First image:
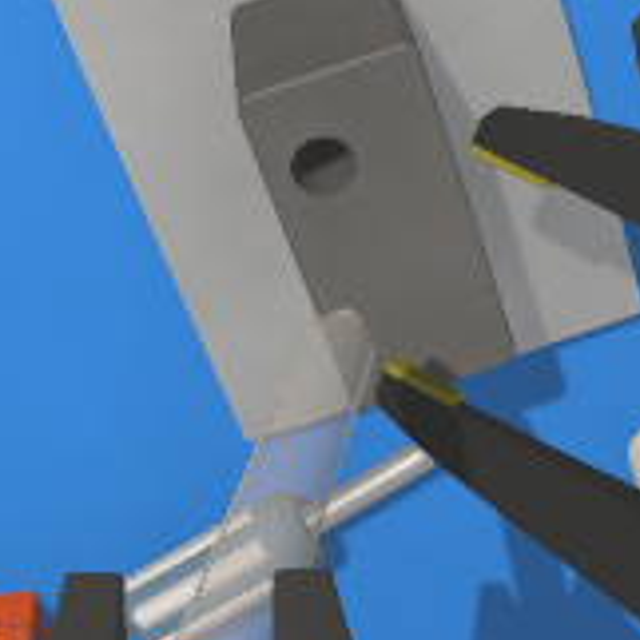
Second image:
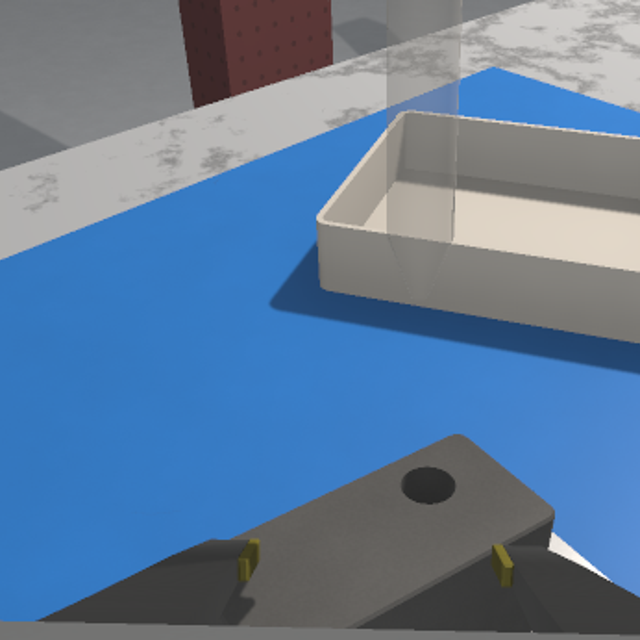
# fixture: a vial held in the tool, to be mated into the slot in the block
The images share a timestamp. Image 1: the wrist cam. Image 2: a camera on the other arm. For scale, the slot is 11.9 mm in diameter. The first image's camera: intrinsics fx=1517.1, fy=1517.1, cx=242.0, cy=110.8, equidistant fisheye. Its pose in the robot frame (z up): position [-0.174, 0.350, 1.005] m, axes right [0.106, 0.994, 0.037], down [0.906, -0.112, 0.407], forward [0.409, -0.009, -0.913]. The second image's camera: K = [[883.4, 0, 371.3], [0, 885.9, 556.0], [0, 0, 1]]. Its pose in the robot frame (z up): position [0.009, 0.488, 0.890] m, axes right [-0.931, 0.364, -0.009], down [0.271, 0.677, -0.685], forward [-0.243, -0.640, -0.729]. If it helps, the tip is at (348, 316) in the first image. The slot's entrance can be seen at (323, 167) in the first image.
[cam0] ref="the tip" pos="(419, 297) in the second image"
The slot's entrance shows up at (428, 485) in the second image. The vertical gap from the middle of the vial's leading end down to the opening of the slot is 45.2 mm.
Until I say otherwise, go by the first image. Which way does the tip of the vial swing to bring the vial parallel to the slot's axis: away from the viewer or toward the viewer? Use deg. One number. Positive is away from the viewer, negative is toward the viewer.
-7
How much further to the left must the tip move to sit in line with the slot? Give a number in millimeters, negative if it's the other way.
-0.6
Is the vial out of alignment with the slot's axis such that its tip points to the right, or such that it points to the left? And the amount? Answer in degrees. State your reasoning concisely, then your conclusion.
Tip at (348, 316)
50 mm back along its center line: (283, 497)
If it were straight, that would be at (386, 524)
The difference has a component of 96.4 px to the left
At about 7.98 px/mm, that's 96.4 / 7.98 = 12.1 mm
Its back end leans asin(12.1 / 50) = 14° that way, so its tip points to the right
Answer: right, 14°
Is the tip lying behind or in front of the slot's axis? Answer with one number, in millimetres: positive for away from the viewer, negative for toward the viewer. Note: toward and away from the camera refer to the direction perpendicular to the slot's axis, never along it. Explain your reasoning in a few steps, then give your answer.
The first image: tip at (348, 316), slot at (323, 167)
The second image: tip at (419, 297), slot at (428, 485)
Let g be the gap along the axis, d the offset away from the first image's camera, and s the offset to the right in the first image
s ≈ -0.6 mm
In the first image it looks 23.3 mm out along the axis: 0.45 g + 0.89 d = 23.3
In the second image it looks 32.8 mm out along the axis: 0.74 g - 0.34 d - 0.58 s = 32.8
Solving: g = 45.3 mm, d = 3.3 mm
Answer: +3.3
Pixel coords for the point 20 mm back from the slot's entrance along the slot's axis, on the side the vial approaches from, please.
(334, 219)
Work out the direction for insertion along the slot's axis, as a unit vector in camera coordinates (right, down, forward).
[-0.04, -0.41, 0.91]
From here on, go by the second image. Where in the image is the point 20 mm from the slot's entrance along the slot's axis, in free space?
(431, 409)
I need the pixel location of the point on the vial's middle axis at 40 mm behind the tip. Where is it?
(423, 33)
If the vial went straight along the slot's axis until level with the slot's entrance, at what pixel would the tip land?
(412, 488)
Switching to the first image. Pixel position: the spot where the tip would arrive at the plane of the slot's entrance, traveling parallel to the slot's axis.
(323, 184)
